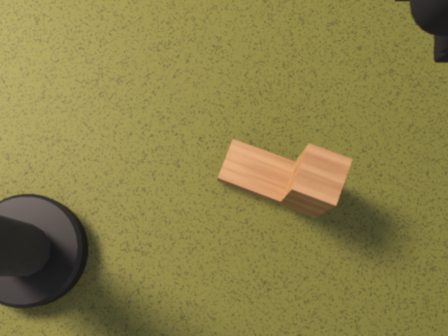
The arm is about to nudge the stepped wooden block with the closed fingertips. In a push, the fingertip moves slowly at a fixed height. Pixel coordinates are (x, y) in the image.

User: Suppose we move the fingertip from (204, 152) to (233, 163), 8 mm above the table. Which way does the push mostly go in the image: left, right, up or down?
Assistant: right

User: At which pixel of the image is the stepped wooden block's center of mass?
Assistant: (297, 180)

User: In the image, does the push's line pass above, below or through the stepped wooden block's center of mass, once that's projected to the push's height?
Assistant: Through it

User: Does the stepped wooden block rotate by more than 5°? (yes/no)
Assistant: no
